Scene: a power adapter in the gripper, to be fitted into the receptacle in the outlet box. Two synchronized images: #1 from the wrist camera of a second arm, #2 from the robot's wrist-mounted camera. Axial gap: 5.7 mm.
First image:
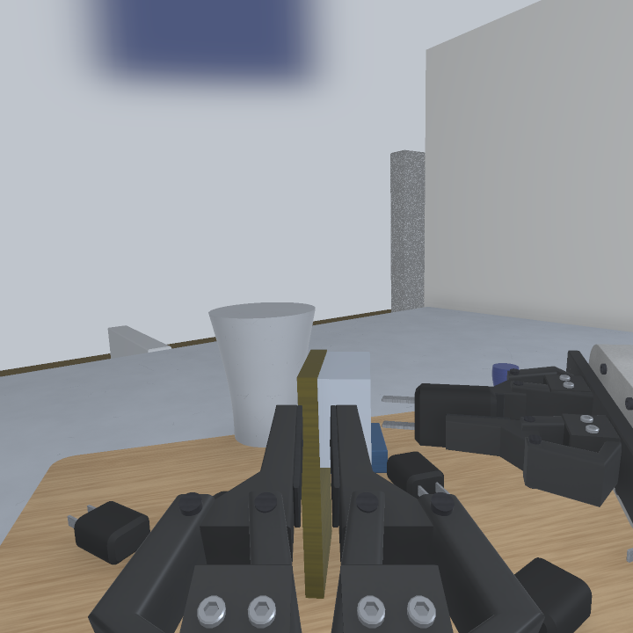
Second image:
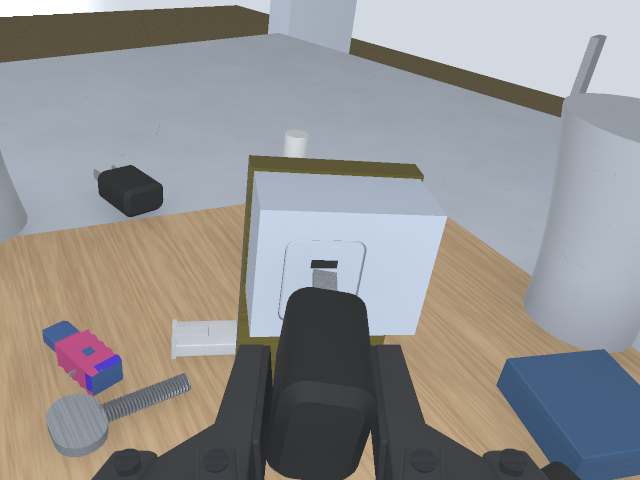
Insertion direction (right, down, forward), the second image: [-0.17, -0.52, 0.84]

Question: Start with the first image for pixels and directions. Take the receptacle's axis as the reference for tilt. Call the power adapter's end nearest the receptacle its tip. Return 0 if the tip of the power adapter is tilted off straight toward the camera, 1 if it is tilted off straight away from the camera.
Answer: 1

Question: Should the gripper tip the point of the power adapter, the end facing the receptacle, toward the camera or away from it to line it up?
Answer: Toward the camera
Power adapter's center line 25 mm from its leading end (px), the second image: (320, 353)

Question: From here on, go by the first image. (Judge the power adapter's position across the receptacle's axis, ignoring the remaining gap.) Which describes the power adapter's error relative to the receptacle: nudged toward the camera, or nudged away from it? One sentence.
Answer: It's nudged toward the camera.

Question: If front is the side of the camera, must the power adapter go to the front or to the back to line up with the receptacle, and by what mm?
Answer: To the back, 1.9 mm.
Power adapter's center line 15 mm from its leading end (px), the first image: (414, 413)
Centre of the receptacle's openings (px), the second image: (321, 282)
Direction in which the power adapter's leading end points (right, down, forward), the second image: [0.00, -0.50, 0.86]
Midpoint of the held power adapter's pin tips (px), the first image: (382, 411)
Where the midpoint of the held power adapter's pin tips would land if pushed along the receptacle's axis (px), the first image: (370, 411)
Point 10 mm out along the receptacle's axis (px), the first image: (391, 412)
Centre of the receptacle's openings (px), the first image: (370, 412)
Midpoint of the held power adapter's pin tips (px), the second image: (320, 291)

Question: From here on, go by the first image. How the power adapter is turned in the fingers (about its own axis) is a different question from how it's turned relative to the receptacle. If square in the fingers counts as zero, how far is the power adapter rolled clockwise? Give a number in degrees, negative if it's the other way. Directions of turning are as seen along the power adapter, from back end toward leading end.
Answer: 11

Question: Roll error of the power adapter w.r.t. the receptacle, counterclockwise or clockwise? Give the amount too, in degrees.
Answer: 4 degrees clockwise

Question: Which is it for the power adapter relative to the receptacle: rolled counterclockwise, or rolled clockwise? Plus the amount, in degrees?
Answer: 4 degrees clockwise
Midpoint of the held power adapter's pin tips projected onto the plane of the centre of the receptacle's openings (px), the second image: (316, 279)
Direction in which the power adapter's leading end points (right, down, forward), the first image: [-0.96, -0.01, 0.27]

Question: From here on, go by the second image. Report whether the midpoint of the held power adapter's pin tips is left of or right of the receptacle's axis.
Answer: Left

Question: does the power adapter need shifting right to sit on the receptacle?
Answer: yes

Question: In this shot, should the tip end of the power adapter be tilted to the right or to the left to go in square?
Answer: It should be tilted to the left.
